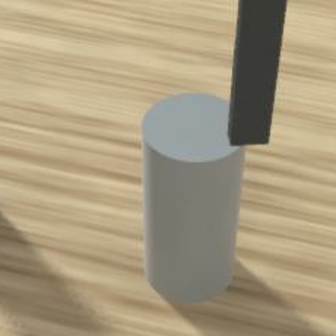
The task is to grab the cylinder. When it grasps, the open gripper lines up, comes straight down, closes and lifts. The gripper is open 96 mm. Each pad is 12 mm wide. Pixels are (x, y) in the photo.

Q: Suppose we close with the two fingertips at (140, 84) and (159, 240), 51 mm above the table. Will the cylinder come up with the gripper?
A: No.
